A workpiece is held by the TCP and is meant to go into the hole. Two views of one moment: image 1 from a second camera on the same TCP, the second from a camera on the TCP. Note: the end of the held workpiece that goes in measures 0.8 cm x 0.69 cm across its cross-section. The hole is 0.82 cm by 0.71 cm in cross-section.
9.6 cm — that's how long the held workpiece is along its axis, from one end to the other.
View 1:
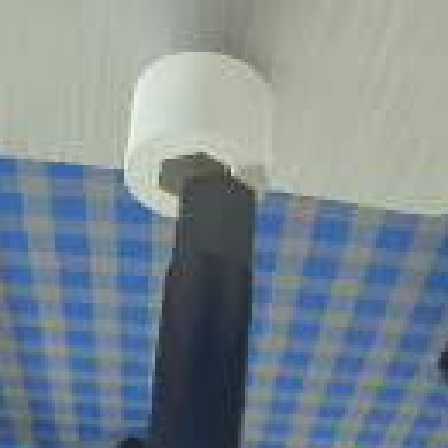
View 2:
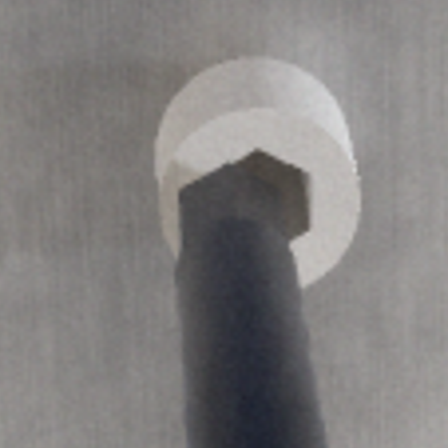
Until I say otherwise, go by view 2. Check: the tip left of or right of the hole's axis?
Left
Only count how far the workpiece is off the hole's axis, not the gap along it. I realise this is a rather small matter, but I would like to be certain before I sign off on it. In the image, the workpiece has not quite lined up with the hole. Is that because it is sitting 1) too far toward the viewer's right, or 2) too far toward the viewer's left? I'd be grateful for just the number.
2
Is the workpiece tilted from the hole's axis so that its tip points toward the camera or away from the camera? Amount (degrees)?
Toward, 1°
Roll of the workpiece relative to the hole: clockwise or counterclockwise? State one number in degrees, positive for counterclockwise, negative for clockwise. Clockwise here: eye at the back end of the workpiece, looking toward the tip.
-2
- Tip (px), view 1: (217, 193)
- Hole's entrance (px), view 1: (195, 178)
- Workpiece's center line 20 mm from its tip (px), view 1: (200, 373)
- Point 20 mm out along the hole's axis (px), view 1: (178, 357)
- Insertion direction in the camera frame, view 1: [0.10, -0.92, 0.38]
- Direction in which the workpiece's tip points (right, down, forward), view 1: [0.11, -0.91, 0.40]
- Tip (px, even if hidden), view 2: (228, 213)
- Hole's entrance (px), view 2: (259, 204)
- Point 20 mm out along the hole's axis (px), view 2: (274, 325)
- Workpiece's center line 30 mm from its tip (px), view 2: (253, 418)
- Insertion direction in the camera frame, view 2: [-0.02, -0.40, 0.92]
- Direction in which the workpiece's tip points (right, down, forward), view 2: [-0.03, -0.42, 0.91]
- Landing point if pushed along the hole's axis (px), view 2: (227, 205)
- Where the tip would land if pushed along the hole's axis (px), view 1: (218, 182)
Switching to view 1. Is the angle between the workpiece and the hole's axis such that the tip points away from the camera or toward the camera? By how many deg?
Away, 1°
